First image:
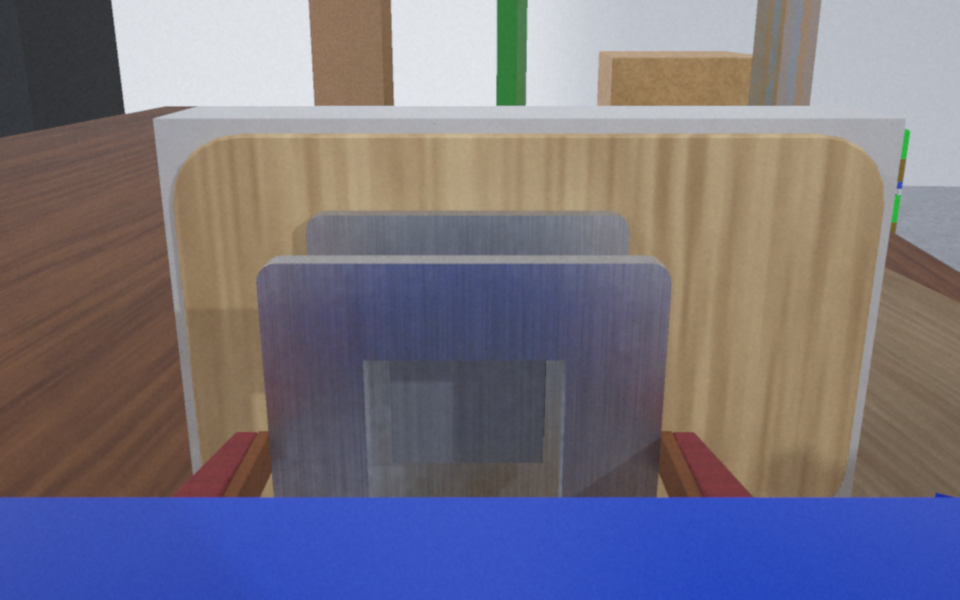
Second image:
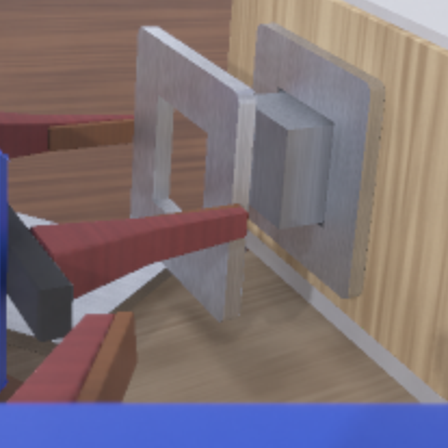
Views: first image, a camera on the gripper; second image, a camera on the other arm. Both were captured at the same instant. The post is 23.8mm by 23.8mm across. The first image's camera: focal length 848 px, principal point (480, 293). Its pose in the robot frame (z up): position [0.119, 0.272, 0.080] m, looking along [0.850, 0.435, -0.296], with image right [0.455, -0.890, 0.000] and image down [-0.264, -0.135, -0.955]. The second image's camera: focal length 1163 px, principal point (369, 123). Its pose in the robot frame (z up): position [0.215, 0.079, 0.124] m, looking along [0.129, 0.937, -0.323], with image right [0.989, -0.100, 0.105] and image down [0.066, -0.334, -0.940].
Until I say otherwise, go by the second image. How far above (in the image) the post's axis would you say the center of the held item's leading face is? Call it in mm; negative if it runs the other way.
+1
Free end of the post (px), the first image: (467, 394)
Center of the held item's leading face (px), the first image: (465, 437)
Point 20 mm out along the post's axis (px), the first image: (465, 456)
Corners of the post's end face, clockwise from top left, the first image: (387, 321), (546, 321), (542, 463), (392, 463)
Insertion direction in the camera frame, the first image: [0.00, -0.30, 0.96]
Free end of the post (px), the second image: (258, 161)
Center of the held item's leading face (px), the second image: (195, 166)
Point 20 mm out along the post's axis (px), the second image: (177, 171)
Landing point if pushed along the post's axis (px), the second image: (258, 159)
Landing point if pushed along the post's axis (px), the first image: (467, 390)
